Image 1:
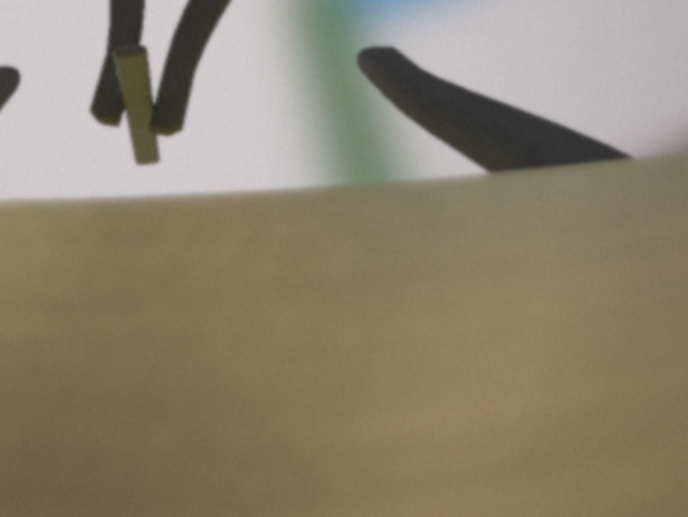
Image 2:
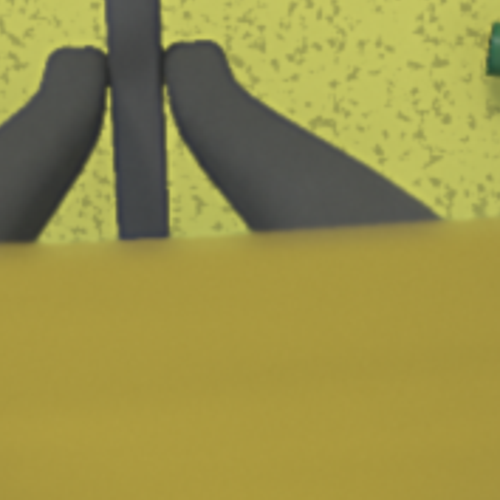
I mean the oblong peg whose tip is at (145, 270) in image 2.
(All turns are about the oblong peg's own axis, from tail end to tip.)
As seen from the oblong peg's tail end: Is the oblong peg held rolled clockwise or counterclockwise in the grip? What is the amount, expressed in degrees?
clockwise, 18 degrees
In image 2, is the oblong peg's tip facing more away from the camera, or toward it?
away
